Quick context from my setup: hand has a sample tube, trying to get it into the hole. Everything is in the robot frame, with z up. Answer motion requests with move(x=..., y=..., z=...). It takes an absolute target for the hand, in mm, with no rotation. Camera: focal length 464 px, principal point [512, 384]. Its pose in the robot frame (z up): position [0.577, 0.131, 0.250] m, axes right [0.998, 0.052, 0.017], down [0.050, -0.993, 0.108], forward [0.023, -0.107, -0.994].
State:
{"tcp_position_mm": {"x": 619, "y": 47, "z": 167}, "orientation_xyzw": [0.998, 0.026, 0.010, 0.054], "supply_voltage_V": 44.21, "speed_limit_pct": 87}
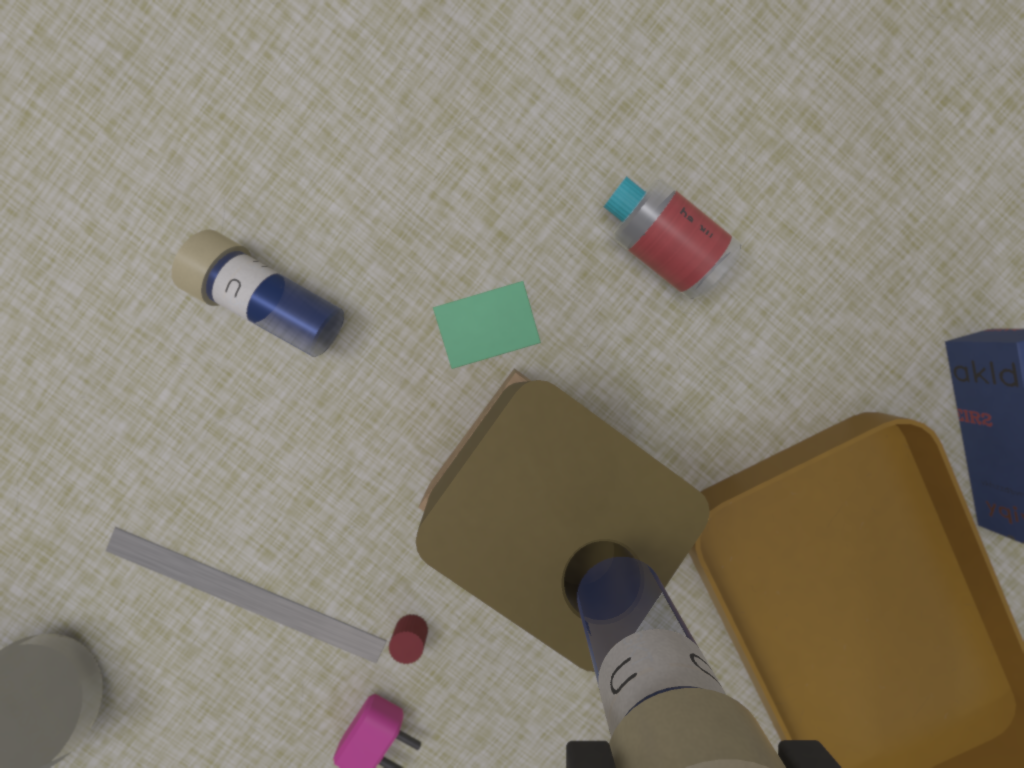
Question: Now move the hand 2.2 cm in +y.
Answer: move(x=619, y=69, z=167)
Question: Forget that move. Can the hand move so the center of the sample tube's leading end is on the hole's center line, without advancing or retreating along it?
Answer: move(x=619, y=44, z=167)
